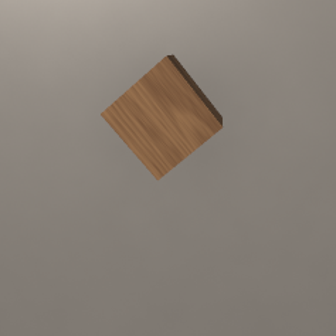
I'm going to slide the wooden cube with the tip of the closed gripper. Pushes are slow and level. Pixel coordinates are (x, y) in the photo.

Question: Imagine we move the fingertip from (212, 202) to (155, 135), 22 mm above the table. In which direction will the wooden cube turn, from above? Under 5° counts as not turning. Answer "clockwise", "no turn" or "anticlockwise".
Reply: clockwise
